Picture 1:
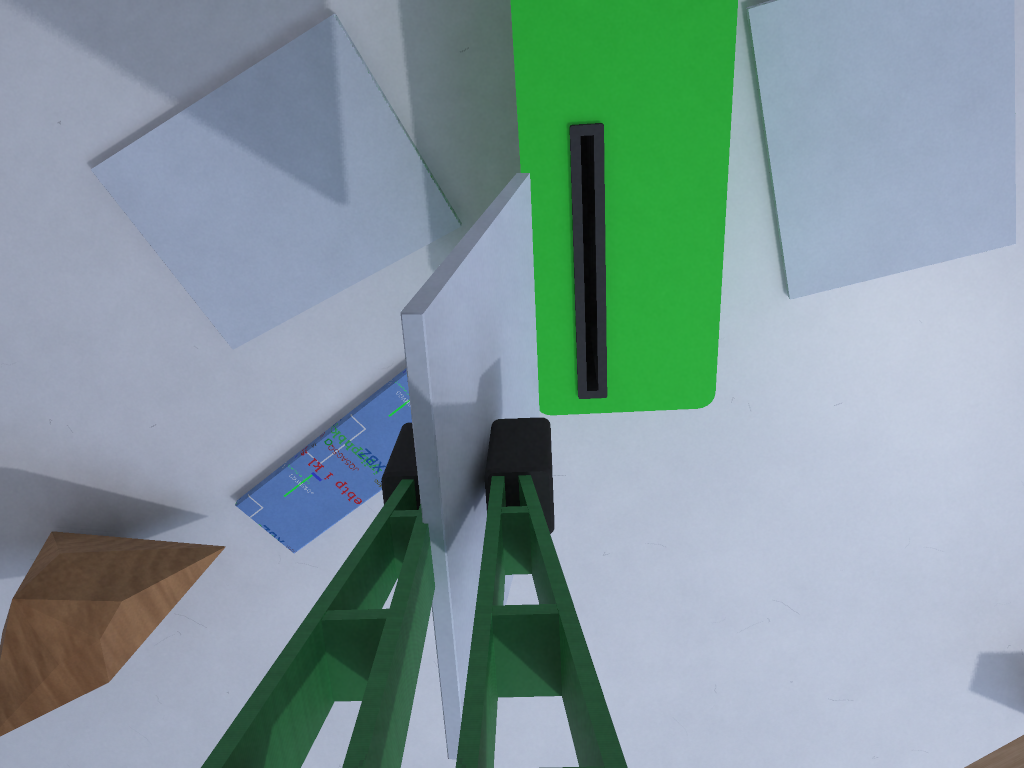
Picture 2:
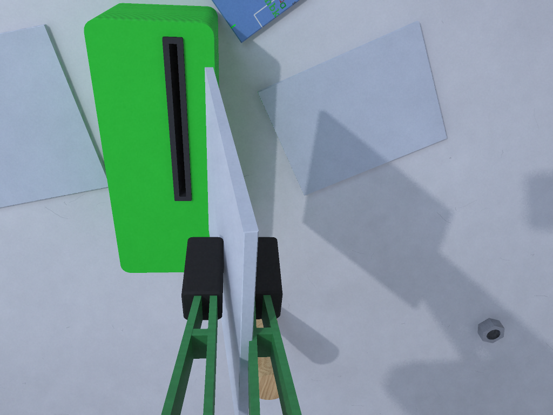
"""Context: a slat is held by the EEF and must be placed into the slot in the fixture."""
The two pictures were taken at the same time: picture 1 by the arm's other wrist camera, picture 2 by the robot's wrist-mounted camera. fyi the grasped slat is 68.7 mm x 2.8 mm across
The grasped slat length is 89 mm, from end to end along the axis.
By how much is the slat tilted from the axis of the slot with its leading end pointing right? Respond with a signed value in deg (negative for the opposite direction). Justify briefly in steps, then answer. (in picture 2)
Leading end at [210, 157]
50 mm back along its center line: [226, 241]
If it were straight, that would be at [202, 230]
The difference has a component of 25.8 px right
At about 3.49 px/mm, that's 25.8 / 3.49 = 7.4 mm
Its back end leans asin(7.4 / 50) = 9° that way, so its leading end points left
=> -9
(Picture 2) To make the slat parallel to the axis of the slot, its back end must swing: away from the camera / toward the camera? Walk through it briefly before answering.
Leading end at [210, 157]
50 mm back along its center line: [226, 241]
If it were straight, that would be at [202, 230]
The difference has a component of 8.4 px away from the camera
At about 2.91 px/mm, that's 8.4 / 2.91 = 2.9 mm
Its back end leans asin(2.9 / 50) = 3° that way, so its leading end points toward the camera
=> Toward
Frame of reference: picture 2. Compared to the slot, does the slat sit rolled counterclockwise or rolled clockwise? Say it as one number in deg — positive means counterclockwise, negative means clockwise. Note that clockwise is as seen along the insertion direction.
0
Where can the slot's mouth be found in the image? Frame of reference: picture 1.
[590, 272]
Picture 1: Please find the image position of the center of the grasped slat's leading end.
[530, 328]
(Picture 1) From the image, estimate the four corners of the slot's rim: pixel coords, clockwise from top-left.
[580, 135], [593, 135], [598, 390], [586, 391]
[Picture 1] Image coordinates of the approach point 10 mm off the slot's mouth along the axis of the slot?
[592, 287]
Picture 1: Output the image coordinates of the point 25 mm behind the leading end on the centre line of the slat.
[512, 372]
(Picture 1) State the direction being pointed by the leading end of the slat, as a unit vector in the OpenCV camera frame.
[0.15, -0.40, 0.90]
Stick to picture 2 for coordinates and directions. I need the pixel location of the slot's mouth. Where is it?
[178, 126]
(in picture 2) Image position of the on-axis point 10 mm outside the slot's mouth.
[175, 135]
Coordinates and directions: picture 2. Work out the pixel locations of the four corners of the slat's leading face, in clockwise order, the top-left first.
[204, 67], [213, 67], [215, 228], [208, 228]
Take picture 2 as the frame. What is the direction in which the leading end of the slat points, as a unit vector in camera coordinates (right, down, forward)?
[-0.20, -0.58, 0.79]
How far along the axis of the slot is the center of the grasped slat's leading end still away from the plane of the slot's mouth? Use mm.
31.6 mm
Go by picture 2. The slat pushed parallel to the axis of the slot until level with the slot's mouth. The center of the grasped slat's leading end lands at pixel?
[213, 127]
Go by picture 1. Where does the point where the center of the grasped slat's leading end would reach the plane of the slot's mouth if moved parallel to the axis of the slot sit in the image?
[530, 276]
